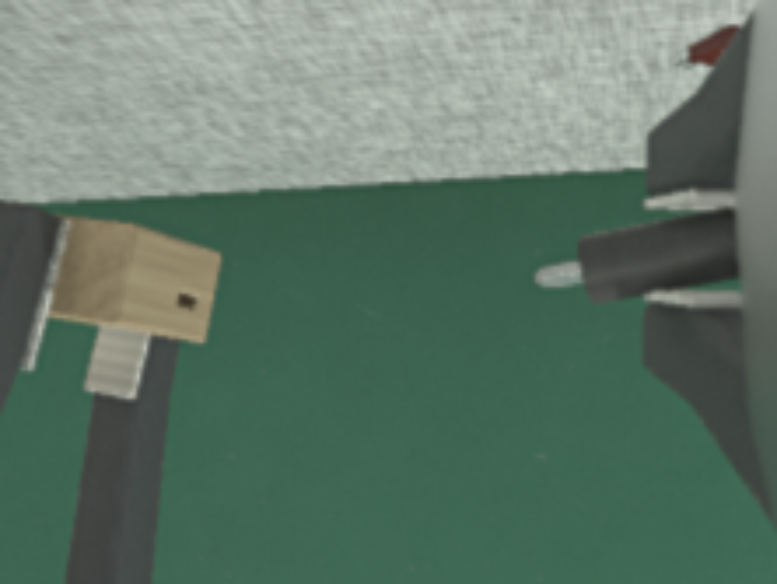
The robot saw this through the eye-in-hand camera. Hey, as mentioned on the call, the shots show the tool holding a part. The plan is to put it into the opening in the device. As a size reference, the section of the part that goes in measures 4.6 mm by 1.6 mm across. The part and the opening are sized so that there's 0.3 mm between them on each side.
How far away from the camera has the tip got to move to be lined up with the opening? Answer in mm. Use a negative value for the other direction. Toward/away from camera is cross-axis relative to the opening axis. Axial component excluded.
+17.7
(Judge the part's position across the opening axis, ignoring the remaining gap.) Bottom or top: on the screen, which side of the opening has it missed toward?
top
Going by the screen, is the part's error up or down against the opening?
The error is up on the screen.
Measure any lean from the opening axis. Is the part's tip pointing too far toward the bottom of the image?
Yes
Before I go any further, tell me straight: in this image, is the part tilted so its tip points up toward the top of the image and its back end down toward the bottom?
No
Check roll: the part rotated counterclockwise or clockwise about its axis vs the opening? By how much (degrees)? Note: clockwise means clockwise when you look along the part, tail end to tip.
Hard to tell from this view: probably between 32° clockwise and 14° counterclockwise. A closer look or another angle would help.
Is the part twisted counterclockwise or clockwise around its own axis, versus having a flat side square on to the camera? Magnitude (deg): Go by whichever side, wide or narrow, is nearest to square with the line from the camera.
Hard to tell from this view: probably between 57° clockwise and 11° clockwise. I'd look again from closer, or from another side.
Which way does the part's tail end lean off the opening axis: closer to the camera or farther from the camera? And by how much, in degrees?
farther, 2°
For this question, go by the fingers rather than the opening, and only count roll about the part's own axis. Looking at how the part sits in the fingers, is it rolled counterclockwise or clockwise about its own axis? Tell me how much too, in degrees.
Hard to tell from this view: probably between 40° clockwise and 6° counterclockwise. I'd look again from closer, or from another side.
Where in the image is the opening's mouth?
[187, 301]
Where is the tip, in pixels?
[539, 279]
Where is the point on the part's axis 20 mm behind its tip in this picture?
[694, 250]
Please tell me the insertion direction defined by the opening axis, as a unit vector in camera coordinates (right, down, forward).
[-0.88, -0.11, 0.47]
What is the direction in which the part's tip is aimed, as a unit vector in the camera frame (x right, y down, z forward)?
[-0.89, 0.18, 0.42]
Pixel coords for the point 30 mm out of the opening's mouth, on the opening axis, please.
[345, 325]
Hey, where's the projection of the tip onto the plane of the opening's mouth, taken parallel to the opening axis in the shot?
[129, 229]
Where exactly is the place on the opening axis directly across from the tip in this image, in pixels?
[573, 360]
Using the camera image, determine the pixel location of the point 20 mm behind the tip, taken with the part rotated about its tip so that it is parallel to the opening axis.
[694, 299]
